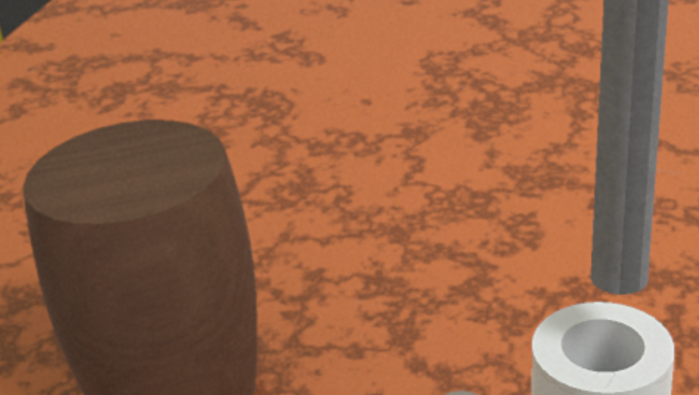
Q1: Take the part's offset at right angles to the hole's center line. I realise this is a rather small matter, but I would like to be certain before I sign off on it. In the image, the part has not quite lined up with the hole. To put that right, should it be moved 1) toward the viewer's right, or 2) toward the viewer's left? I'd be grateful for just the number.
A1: 2
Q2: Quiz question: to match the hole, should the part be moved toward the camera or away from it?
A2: Toward it
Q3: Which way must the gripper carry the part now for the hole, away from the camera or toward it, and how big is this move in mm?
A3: Toward the camera, 1.5 mm.
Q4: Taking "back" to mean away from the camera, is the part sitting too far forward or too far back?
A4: too far back
